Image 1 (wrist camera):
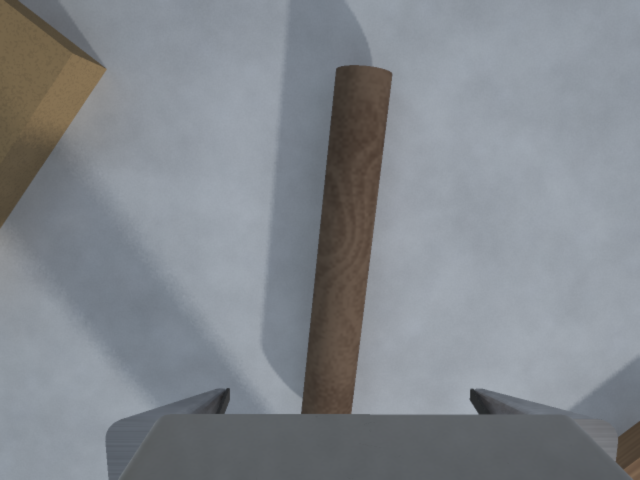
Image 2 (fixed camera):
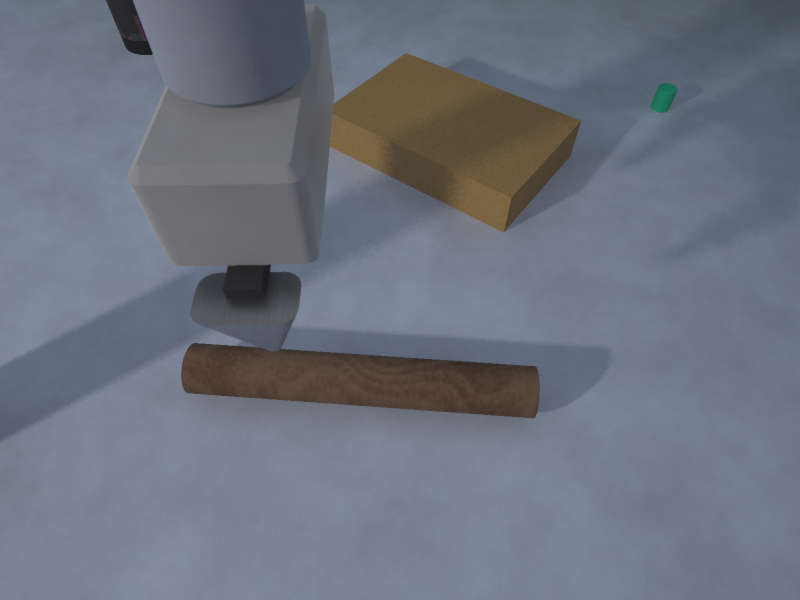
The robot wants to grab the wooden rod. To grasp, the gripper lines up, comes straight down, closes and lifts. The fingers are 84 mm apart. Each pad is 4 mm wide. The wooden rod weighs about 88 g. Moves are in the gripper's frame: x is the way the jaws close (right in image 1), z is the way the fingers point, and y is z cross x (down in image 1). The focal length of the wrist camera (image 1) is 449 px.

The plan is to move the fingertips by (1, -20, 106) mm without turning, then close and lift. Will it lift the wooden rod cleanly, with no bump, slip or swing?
Yes

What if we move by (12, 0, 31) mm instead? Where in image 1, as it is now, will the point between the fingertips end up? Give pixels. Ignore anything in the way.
(374, 357)

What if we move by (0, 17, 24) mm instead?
(345, 404)

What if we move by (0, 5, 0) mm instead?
(349, 407)
